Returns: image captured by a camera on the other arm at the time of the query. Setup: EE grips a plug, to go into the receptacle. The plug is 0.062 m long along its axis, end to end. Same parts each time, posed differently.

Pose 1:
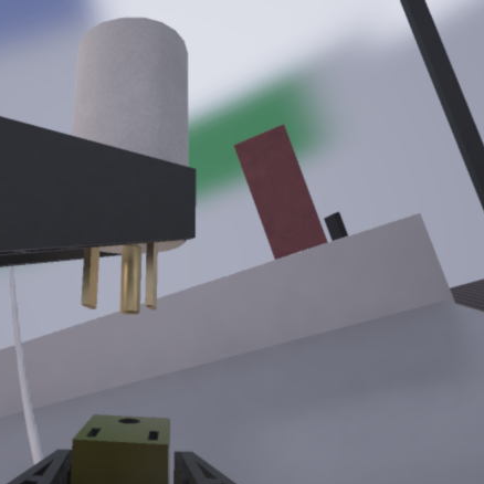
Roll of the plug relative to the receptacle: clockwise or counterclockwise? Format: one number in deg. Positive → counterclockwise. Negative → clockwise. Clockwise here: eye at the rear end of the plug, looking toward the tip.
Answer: -4
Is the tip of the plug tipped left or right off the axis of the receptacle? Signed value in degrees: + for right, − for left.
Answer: -1
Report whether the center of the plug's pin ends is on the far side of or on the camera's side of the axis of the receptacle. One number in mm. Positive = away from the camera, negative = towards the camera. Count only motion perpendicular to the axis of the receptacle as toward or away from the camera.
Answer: -7.9
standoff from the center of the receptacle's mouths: 25.8 mm

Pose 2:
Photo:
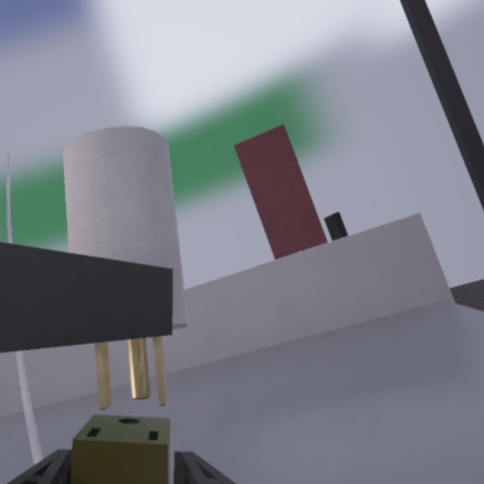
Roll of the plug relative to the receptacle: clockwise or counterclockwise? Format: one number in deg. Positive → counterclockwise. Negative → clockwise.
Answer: -3
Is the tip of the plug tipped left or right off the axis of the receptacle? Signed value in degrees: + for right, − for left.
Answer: 6
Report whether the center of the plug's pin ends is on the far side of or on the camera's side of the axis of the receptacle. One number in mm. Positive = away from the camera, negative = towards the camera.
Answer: 1.4
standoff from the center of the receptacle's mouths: 5.3 mm

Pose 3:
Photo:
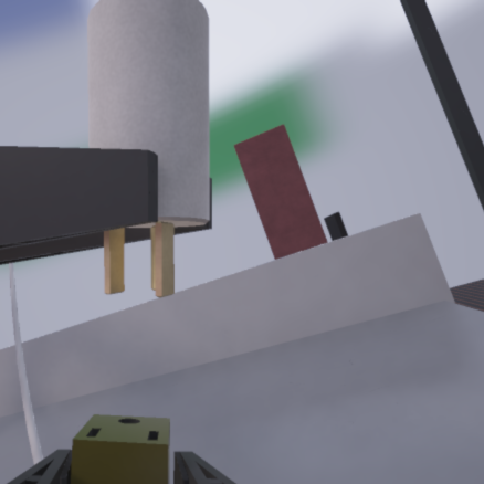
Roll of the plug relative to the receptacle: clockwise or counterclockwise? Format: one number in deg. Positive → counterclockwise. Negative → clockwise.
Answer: -23
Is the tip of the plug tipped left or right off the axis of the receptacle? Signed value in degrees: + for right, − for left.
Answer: 1
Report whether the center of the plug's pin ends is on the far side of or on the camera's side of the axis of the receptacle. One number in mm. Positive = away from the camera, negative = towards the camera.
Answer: -0.3
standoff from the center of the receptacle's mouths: 30.3 mm

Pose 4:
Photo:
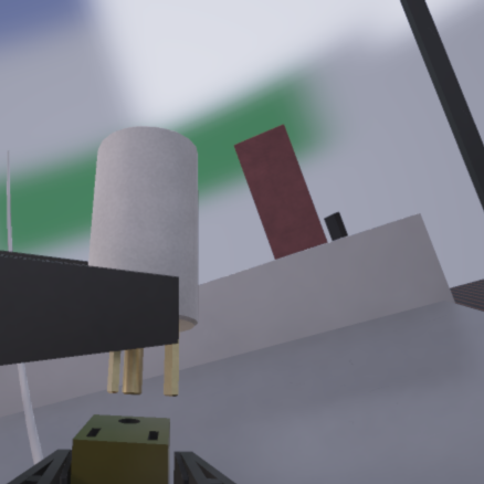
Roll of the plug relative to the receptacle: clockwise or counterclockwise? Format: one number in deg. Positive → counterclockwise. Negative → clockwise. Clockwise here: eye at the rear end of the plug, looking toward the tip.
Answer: 17
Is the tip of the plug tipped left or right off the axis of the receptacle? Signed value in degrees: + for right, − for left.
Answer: -1
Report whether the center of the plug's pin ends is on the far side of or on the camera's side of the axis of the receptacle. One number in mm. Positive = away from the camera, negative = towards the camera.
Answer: -0.6
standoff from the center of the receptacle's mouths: 7.3 mm

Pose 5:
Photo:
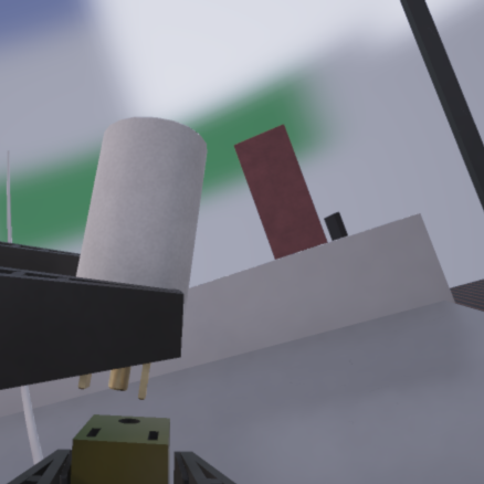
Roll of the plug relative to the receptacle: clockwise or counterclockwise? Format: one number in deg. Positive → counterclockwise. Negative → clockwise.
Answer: 2
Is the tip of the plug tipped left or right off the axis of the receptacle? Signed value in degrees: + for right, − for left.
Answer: -8
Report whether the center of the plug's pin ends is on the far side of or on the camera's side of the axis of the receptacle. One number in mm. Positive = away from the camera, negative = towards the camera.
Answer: 0.2
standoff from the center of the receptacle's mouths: 7.7 mm

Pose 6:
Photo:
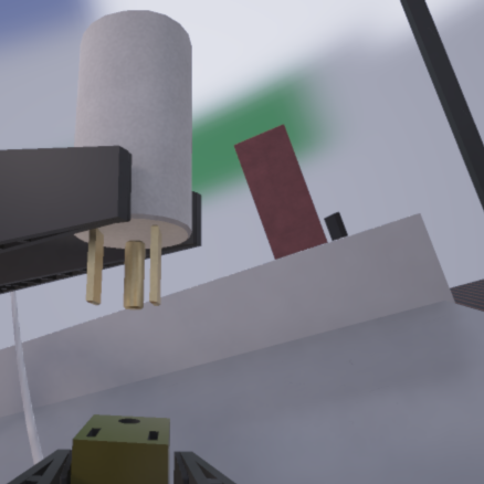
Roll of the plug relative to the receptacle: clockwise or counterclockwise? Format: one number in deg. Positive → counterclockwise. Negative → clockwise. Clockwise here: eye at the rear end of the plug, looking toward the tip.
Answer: -4
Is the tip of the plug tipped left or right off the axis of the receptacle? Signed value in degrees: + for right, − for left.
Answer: -1
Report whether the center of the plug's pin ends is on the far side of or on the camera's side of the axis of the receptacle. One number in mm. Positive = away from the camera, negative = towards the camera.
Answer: -7.4
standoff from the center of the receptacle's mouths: 26.7 mm

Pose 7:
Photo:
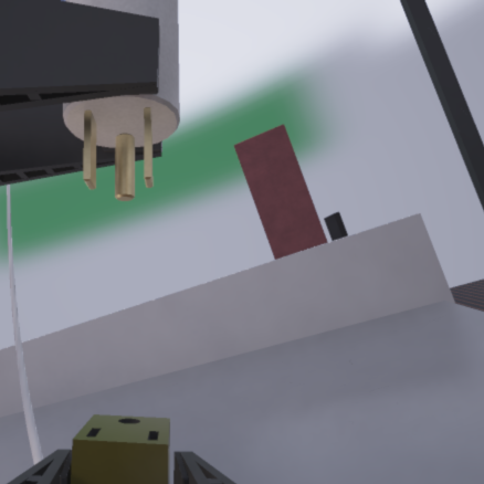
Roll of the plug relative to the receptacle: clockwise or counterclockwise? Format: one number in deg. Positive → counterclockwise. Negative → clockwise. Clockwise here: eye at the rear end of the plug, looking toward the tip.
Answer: 1
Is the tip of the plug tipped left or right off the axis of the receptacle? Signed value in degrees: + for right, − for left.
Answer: 1
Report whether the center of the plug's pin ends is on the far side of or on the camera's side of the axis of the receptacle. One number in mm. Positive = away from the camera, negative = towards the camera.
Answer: -5.5
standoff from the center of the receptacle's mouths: 52.6 mm

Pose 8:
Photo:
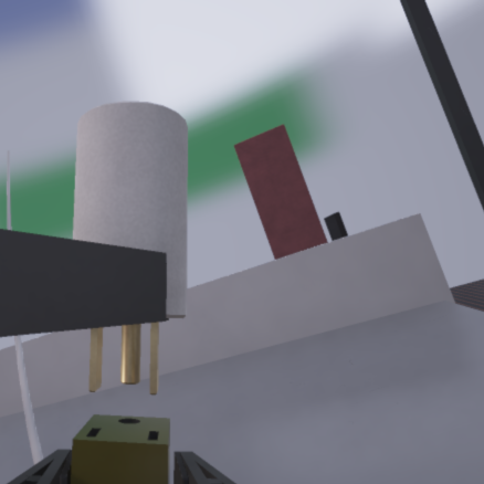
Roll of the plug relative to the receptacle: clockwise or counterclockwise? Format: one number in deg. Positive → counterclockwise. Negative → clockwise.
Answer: 0
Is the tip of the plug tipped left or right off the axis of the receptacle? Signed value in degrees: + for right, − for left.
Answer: 0
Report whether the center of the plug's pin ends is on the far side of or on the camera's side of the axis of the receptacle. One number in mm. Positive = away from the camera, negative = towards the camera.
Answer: 0.0
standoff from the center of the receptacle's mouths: 8.7 mm
